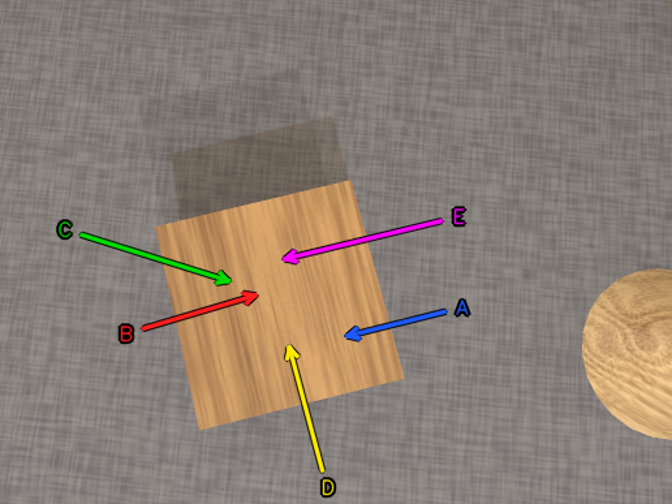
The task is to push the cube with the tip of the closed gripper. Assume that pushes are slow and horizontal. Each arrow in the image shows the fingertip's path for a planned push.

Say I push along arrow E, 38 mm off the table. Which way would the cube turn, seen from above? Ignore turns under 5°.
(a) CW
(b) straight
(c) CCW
c
